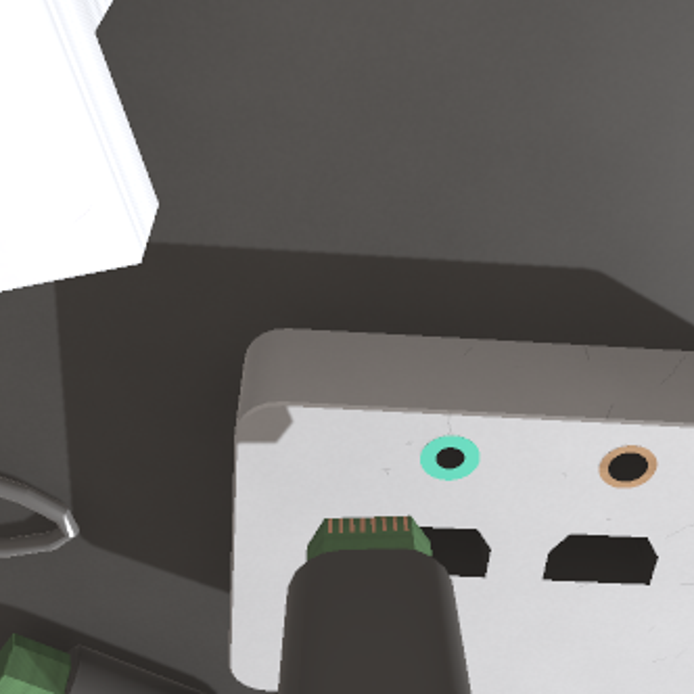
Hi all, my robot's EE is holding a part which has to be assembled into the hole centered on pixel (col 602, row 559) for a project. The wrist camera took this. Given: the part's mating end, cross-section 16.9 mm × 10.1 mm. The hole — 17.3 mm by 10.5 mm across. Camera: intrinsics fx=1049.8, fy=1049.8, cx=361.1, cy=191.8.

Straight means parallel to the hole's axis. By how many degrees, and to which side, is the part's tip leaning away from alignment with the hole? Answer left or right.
3 degrees, left
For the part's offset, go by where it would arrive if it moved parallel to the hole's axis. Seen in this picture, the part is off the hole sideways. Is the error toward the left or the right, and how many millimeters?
Toward the left, 33.4 mm
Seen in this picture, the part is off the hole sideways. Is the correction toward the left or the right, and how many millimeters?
Toward the right, 33.4 mm
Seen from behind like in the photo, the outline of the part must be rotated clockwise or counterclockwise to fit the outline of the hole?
clockwise
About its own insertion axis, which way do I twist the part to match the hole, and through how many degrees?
Clockwise, through 6 degrees.
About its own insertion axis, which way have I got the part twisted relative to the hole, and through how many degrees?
Counterclockwise, through 6 degrees.
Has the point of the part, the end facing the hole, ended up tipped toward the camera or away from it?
Away from it
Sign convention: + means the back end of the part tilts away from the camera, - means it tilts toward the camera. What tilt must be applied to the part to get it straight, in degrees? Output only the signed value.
+16
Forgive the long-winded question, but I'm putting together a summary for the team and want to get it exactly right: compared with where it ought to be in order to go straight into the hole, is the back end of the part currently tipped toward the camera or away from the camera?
Toward
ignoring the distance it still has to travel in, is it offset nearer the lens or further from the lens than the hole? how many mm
nearer the lens, 22.2 mm
